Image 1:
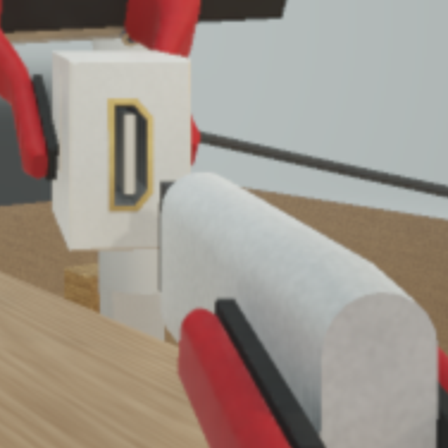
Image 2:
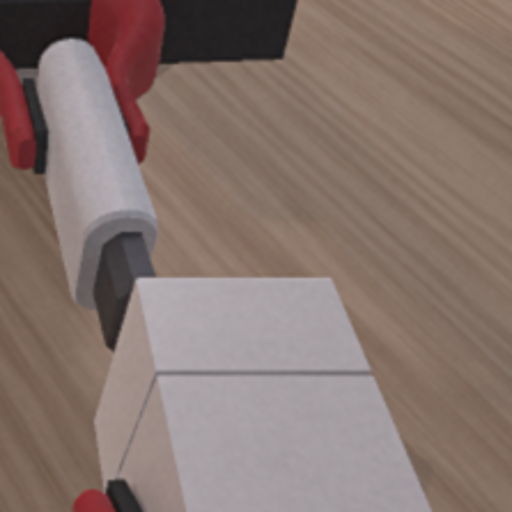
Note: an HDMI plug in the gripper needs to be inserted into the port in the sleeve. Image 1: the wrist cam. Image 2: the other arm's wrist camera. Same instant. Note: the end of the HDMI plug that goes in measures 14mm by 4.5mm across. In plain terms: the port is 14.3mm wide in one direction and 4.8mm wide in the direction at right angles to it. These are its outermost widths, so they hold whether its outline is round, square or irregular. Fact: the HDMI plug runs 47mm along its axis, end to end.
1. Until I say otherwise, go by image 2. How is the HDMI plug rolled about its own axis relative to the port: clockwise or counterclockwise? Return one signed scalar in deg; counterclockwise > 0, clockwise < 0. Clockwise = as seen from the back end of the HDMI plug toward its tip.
-1

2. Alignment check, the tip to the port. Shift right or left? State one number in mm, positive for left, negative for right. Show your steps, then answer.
Tip at (130, 324), port at (196, 355)
Gap along the axis ≈ 9.8 mm
Pushed straight in, it lands at (144, 396)
Its miss has a component of 59.9 px left
Scale that way ≈ 9.58 px/mm
Offset = 59.9 / 9.58 = 6.3 mm
Answer: -6.3

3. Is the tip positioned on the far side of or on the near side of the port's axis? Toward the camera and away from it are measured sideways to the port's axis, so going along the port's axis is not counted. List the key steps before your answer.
Image 2: tip at (130, 324), port at (196, 355)
Image 1: tip at (174, 234), port at (131, 155)
Let g be the gap along the axis, d the offset away from image 2's camera, and s the offset to the right in image 2
s ≈ -6.3 mm
In image 2 it looks 5.0 mm out along the axis: 0.86 g - 0.51 d - 0.02 s = 5.0
In image 1 it looks 3.9 mm across the axis (down is positive): 0.92 d + 0.4 s = 3.9
Solving: g = 9.8 mm, d = 7.0 mm
Answer: far side

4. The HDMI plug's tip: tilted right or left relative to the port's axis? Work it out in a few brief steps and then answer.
Tip at (130, 324)
30 mm back along its center line: (83, 157)
If it were straight, that would be at (96, 155)
The difference has a component of 12.9 px left
At about 6.97 px/mm, that's 12.9 / 6.97 = 1.9 mm
Its back end leans asin(1.9 / 30) = 4° that way, so its tip points right
Answer: right

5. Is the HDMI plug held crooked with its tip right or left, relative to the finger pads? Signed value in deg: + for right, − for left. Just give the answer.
2
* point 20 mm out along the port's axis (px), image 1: (165, 185)
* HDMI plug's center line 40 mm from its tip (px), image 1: (332, 378)
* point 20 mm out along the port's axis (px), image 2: (159, 214)
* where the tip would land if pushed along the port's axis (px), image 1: (157, 215)

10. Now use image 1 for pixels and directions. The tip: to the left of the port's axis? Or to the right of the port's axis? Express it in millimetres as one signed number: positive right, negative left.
3.8

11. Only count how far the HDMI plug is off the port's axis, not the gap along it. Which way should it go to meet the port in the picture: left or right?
Left

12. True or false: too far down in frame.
True

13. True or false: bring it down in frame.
False
